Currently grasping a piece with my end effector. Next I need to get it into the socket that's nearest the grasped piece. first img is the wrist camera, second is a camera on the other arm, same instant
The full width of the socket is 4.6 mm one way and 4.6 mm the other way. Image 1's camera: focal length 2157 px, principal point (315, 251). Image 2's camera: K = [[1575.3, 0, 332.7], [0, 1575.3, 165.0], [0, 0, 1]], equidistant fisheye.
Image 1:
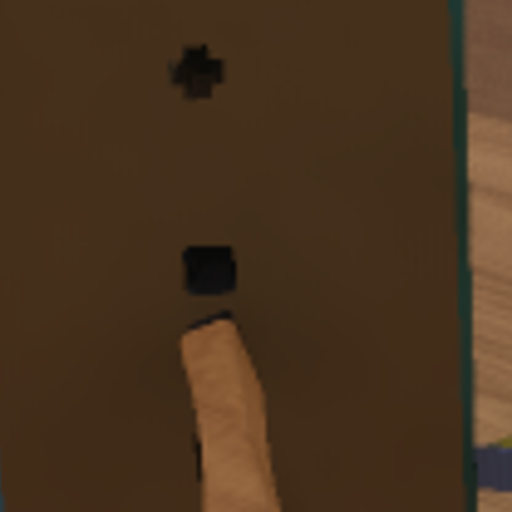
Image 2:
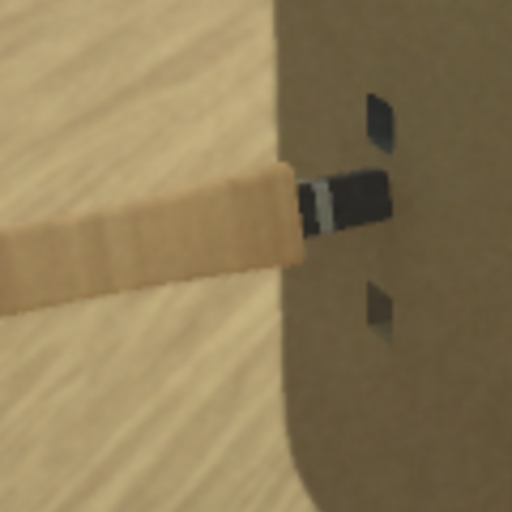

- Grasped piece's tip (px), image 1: (216, 338)
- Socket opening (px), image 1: (209, 270)
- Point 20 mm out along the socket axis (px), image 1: (192, 352)
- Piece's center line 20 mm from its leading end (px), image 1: (228, 410)
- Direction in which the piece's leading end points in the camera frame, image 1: [-0.09, -0.25, 0.96]
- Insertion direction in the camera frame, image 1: [0.02, -0.32, 0.95]
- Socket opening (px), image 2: (380, 123)
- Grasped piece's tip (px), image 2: (376, 194)
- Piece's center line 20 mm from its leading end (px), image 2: (170, 236)
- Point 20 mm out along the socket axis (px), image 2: (158, 166)
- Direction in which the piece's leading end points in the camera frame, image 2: [0.82, -0.16, 0.55]
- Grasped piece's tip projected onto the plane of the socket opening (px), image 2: (381, 193)
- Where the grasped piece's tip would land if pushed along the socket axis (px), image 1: (217, 336)
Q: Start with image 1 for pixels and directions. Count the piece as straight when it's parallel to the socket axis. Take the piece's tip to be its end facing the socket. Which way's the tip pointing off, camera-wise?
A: Away from the camera.
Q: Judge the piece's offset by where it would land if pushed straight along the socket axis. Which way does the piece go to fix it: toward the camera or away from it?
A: Toward the camera, 6 mm.
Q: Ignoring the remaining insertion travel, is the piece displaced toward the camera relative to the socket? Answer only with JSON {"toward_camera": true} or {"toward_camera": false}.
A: {"toward_camera": false}
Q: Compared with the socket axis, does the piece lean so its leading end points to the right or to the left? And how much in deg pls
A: 6 degrees left
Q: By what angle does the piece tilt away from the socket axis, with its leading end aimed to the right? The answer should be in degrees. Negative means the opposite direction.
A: -6
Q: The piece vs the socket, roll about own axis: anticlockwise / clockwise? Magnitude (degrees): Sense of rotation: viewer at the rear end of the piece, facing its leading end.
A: 18 degrees anticlockwise
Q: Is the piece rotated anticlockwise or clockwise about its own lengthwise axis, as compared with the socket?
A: Anticlockwise
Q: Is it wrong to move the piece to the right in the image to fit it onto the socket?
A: Yes
